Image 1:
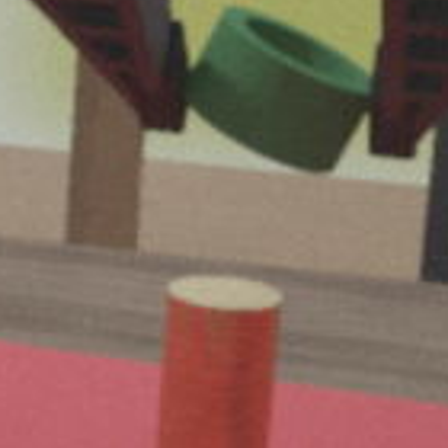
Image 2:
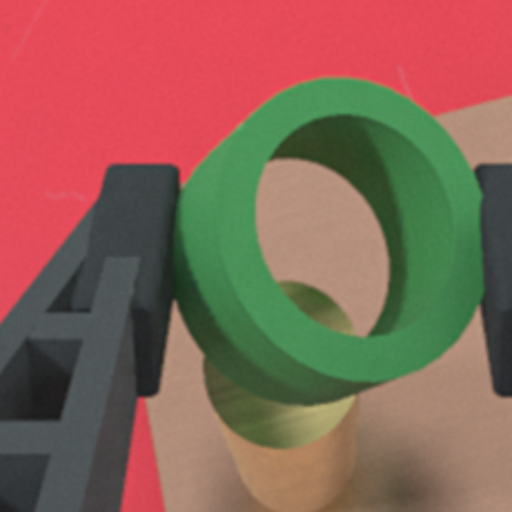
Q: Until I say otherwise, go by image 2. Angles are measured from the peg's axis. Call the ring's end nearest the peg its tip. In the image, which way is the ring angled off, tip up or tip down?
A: Tip up

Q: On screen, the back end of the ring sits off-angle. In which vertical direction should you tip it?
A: Up

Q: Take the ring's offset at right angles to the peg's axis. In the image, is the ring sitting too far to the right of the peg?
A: Yes

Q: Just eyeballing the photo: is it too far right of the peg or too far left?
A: It's too far right.

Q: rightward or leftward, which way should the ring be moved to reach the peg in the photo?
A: leftward

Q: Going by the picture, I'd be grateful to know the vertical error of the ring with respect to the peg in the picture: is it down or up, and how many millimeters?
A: Up, 4.5 mm

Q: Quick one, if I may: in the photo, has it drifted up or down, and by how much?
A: Up, 4.5 mm

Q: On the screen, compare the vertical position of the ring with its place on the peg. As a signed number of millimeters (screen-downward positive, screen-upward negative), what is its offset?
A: -4.5 mm

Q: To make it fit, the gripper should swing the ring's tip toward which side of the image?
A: Right

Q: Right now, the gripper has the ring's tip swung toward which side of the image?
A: Left

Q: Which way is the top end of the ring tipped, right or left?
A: It's tipped right.
